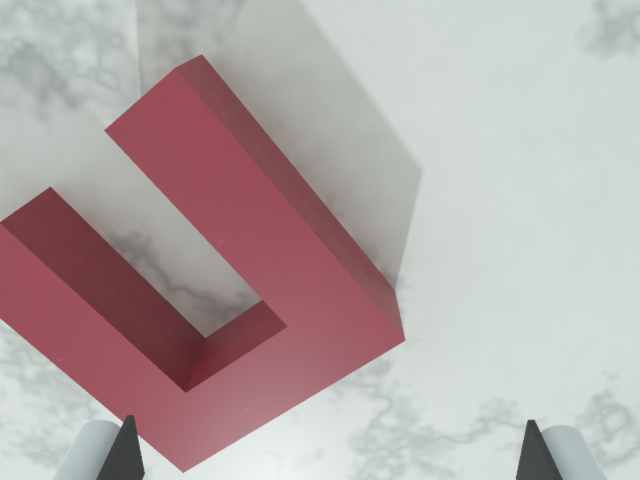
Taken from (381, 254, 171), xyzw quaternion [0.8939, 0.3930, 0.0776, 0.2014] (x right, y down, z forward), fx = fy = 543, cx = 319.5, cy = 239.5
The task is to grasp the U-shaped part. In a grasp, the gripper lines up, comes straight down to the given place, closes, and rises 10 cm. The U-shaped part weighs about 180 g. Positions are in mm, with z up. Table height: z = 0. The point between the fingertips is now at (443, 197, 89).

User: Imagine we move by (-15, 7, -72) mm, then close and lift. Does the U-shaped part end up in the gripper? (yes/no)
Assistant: yes

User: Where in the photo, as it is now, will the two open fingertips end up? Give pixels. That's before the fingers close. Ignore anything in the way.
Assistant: (191, 230) and (439, 232)

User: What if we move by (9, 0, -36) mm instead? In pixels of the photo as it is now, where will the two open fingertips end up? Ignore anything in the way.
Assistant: (208, 359) and (496, 362)

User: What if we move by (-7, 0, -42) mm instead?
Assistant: (170, 312) and (457, 314)

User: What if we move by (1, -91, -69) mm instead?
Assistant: (45, 426) and (253, 428)
